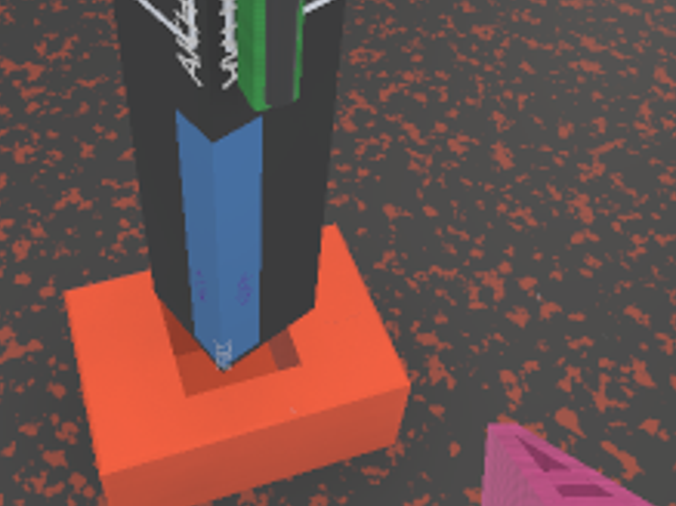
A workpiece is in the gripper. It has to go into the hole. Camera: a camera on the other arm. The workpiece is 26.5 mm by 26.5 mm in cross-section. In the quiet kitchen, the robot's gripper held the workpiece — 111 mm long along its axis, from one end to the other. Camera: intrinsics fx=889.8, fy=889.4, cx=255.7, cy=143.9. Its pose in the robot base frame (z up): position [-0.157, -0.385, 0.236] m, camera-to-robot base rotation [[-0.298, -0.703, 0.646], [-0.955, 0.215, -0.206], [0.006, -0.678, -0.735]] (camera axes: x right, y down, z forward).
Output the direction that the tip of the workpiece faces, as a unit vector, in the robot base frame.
[0.00, 0.00, -1.00]
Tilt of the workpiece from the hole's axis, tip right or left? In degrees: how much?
0°
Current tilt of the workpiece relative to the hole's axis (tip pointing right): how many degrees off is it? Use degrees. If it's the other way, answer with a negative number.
0
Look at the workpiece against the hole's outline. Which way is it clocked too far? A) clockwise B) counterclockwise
B
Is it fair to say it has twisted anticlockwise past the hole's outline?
Yes
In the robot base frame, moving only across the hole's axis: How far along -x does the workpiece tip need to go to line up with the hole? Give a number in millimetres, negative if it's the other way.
-8
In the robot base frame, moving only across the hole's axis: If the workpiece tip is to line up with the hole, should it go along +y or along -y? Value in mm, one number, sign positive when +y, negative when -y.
0
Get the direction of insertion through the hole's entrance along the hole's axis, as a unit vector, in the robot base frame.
[0.00, 0.00, -1.00]
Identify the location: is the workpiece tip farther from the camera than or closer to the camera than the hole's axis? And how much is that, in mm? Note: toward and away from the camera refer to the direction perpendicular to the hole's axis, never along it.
Closer, 7 mm
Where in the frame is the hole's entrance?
(227, 330)
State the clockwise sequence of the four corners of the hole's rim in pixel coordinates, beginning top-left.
(157, 297), (265, 269), (302, 364), (185, 397)
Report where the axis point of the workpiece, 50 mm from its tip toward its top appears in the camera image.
(230, 155)
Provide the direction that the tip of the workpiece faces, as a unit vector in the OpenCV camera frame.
[-0.01, 0.68, 0.73]
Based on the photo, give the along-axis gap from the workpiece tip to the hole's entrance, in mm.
25 mm
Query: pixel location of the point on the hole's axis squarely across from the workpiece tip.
(225, 273)
